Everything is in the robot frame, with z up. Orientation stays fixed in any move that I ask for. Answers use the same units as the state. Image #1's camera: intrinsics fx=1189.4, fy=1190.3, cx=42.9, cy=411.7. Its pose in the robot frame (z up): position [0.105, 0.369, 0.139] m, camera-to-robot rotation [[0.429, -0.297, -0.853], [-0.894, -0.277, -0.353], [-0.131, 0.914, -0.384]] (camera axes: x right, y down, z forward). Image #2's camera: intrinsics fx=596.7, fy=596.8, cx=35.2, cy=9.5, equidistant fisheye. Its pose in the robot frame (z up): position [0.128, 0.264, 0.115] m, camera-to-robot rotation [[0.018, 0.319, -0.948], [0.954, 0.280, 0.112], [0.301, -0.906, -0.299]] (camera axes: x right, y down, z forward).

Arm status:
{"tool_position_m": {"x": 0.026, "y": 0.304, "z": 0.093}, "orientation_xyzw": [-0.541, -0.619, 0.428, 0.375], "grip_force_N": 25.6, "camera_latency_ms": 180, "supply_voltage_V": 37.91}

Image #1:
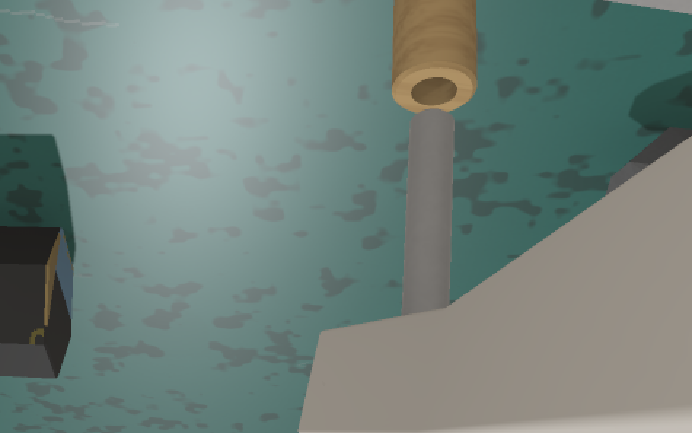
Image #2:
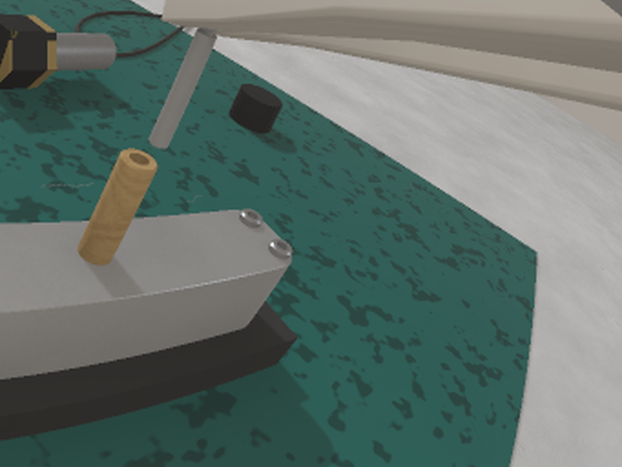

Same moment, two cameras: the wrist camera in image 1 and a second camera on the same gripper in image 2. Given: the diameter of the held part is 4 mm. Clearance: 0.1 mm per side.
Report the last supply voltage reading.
37.91 V
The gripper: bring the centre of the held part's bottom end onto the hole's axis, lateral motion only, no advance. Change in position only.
{"x": -0.001, "y": -0.001, "z": 0.000}
